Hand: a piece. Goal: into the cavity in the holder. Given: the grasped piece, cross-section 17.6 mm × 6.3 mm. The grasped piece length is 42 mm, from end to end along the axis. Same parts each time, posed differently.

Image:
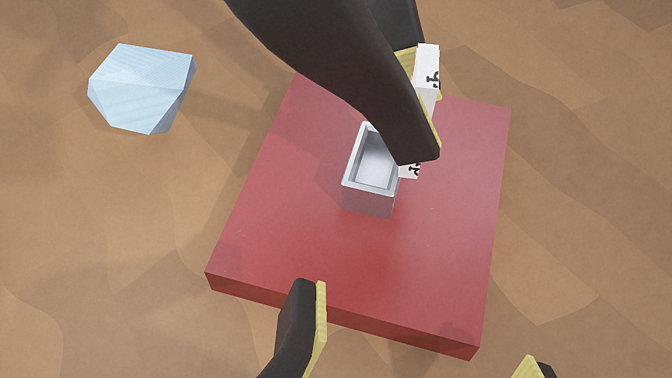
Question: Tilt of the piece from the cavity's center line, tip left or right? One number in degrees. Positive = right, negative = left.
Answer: 0.0
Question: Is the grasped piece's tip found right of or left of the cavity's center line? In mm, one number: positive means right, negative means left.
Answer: 10.7
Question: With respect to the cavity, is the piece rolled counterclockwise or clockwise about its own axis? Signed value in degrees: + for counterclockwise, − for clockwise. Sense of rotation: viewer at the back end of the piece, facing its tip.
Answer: 9.0
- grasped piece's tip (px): [408, 157]
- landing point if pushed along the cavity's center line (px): [407, 162]

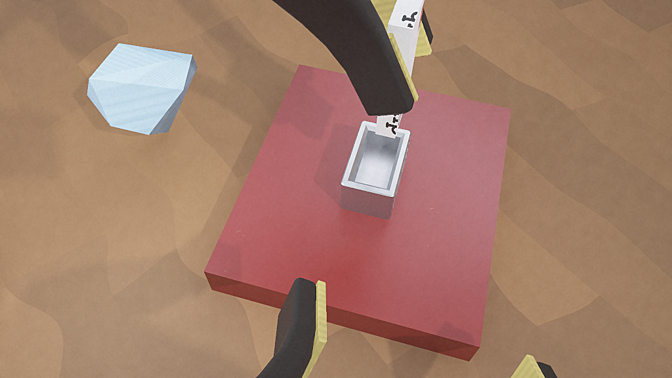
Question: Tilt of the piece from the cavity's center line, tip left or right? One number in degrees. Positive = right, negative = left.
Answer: 0.0
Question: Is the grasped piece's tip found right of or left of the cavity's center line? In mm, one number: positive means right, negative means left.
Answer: 2.9
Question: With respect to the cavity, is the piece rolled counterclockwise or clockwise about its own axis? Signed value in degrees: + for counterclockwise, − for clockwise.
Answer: -0.8
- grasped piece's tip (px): [391, 116]
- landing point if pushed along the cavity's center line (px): [385, 155]

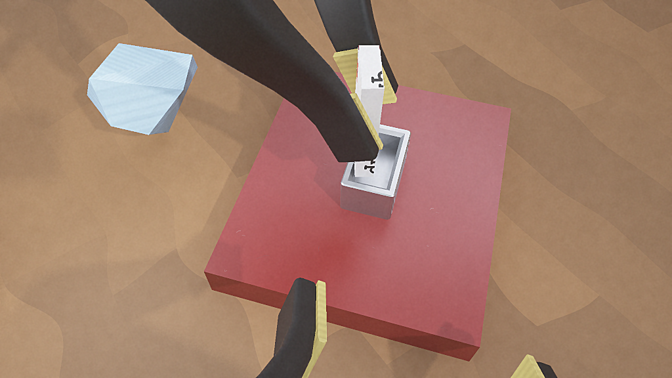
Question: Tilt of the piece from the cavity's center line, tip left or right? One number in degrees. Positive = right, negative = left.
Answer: 0.0
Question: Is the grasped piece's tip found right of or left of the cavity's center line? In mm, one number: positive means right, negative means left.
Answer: -5.0
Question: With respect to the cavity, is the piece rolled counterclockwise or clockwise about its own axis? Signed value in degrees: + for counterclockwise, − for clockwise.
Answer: 17.4
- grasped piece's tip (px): [362, 156]
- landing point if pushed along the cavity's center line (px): [362, 156]

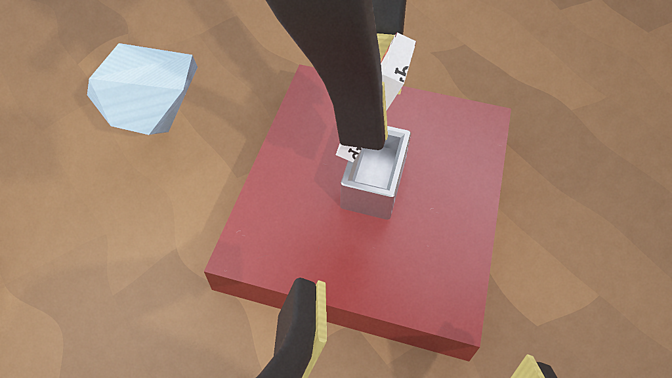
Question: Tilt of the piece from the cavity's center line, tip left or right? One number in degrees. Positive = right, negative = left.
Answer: -17.1
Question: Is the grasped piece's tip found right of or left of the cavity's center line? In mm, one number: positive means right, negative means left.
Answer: -9.6
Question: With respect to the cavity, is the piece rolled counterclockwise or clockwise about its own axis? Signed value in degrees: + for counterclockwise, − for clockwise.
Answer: 0.0
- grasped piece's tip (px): [350, 139]
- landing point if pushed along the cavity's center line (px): [350, 150]

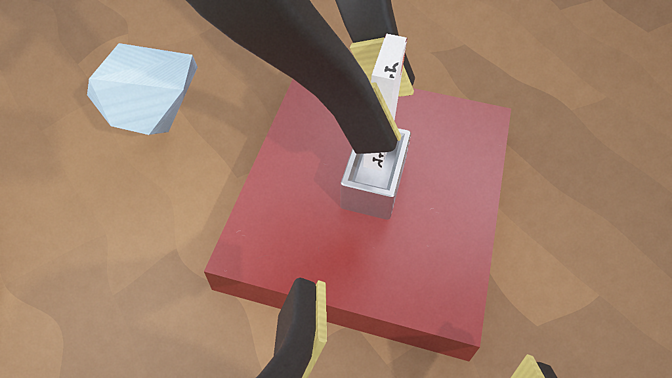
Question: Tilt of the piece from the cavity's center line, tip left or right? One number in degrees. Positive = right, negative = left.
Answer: 0.0
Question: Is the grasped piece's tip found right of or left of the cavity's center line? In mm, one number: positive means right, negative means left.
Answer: 0.0
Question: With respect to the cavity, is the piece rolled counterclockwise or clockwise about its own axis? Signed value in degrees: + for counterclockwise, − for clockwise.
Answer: 0.0
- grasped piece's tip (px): [378, 149]
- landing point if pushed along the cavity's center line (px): [377, 156]

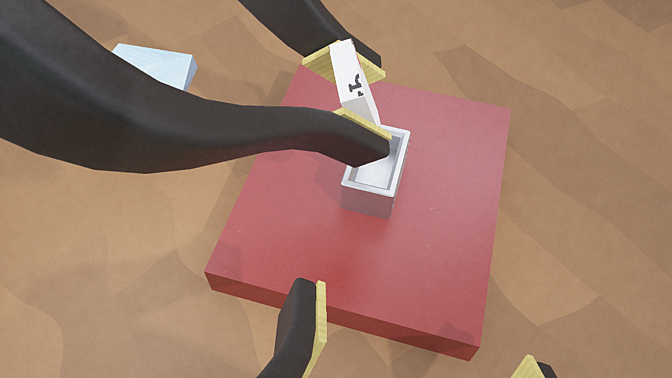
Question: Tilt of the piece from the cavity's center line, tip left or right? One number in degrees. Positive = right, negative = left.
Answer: 12.1
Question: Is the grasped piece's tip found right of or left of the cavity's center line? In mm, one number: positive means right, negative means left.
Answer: -2.0
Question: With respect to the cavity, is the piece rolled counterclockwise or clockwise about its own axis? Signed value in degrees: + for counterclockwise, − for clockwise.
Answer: 24.6
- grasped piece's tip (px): [373, 136]
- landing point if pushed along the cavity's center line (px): [371, 160]

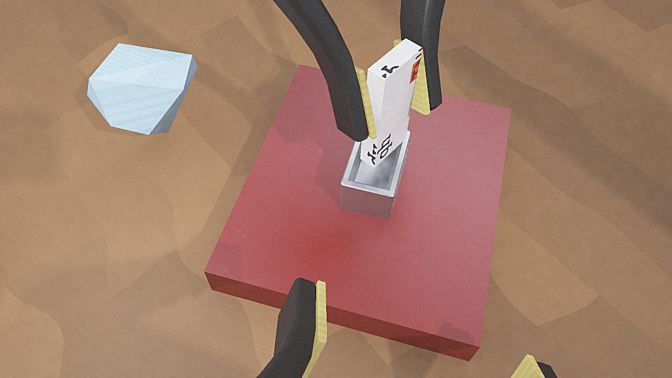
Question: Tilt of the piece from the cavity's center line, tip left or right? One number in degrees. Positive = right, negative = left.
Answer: 0.0
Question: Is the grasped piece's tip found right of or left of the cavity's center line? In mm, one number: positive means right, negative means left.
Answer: 1.7
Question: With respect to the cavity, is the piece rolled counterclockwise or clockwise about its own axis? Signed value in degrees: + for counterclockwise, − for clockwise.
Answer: -25.7
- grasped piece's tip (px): [383, 148]
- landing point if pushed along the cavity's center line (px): [383, 149]

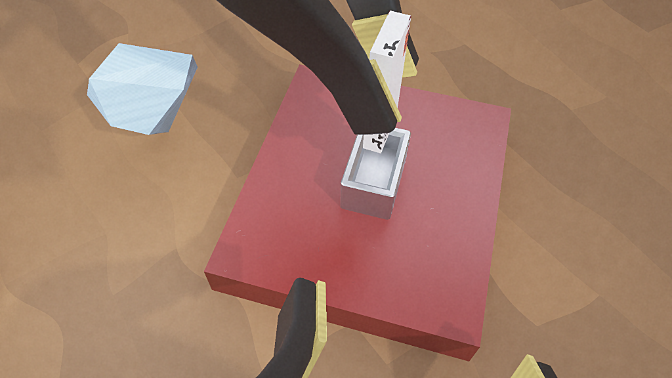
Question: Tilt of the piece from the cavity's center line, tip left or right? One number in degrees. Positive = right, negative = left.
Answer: 0.4
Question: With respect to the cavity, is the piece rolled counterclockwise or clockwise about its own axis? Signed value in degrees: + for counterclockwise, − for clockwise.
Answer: -4.5
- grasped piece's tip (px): [379, 131]
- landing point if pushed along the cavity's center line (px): [377, 150]
